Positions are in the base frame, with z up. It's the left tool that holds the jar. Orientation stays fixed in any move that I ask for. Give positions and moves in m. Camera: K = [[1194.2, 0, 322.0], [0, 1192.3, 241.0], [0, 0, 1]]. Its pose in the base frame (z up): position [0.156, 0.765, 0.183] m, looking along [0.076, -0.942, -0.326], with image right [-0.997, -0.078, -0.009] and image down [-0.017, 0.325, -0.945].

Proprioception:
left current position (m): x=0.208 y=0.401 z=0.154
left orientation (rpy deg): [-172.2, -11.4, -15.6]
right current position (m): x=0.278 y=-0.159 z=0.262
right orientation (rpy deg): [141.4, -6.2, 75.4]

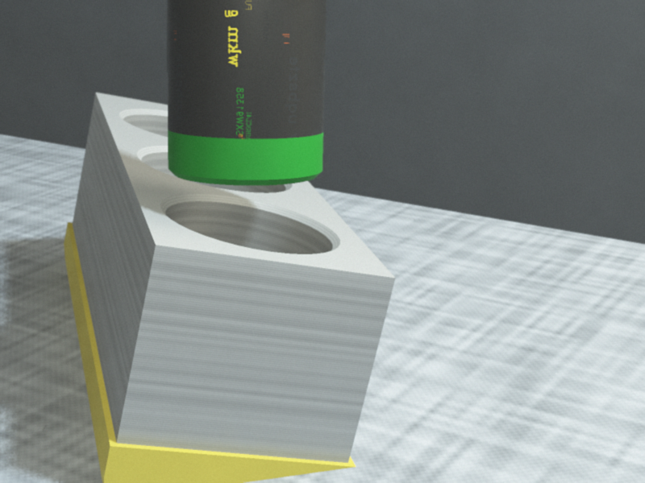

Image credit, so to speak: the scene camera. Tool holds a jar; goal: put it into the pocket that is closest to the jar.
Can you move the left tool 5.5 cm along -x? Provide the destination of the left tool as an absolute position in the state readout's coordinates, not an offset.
x=0.153 y=0.401 z=0.154

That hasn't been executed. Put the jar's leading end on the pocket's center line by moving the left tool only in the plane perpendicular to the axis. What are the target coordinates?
x=0.203 y=0.403 z=0.153
